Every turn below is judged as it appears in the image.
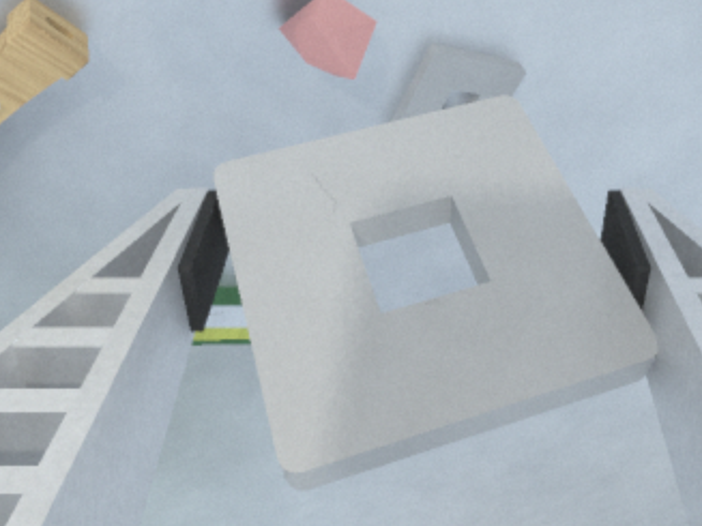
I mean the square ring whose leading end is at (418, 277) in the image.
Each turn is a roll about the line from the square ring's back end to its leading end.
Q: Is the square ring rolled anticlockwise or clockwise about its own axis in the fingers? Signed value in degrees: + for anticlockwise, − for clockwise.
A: 18
